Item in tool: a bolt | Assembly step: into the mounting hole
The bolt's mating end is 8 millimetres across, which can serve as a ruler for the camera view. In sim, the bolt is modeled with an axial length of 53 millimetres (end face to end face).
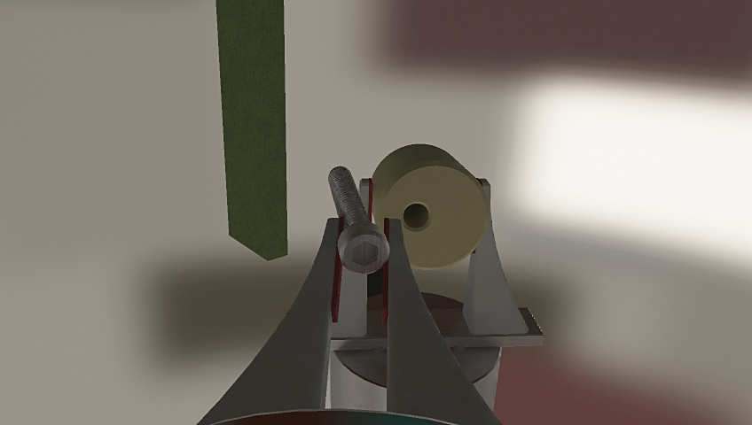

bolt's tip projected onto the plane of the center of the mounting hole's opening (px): (339, 174)
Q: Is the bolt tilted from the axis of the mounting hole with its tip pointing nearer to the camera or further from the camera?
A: nearer
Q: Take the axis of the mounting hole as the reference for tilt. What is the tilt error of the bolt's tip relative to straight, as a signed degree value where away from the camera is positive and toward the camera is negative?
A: -9°
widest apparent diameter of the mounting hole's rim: 26 px
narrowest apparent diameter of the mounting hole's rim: 24 px
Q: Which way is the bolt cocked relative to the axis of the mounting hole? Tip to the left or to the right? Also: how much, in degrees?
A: left, 3°
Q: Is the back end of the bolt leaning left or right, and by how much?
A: Right, 3°
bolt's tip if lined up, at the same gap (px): (418, 219)
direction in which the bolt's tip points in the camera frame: [-0.18, -0.41, 0.90]
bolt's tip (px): (339, 176)
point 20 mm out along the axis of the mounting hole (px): (425, 235)
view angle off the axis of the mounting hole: 19°
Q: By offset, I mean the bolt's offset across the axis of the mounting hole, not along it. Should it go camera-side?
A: No.
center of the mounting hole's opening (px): (416, 216)
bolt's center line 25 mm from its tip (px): (349, 207)
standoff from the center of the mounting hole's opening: 3.5 mm
